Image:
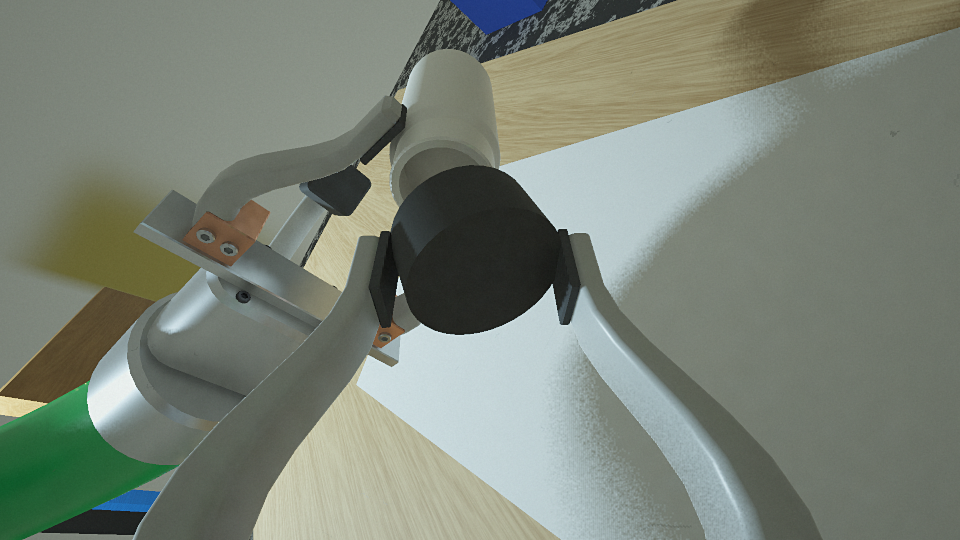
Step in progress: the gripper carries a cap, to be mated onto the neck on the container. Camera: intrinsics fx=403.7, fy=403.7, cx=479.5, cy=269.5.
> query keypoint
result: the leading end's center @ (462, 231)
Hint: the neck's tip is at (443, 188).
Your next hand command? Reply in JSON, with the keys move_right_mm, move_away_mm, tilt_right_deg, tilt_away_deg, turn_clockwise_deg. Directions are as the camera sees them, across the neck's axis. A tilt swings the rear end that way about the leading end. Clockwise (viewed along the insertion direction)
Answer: {"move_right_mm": -6.2, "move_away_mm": 0.4, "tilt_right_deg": -18, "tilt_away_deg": 3, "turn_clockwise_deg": 0}
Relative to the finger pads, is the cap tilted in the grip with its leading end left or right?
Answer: Left
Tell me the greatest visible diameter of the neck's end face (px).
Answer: 103 px
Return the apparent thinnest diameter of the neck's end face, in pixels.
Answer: 88 px
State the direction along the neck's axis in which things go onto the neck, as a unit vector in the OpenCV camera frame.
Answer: [-0.02, -0.69, 0.72]
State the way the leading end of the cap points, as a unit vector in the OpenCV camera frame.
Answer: [-0.33, -0.64, 0.69]
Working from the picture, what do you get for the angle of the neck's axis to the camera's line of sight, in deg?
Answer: 33°
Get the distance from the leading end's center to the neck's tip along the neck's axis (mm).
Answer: 21.7 mm
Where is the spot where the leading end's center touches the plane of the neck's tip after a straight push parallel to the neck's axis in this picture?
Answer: (463, 188)
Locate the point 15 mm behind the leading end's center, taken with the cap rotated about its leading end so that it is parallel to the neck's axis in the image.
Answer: (462, 269)
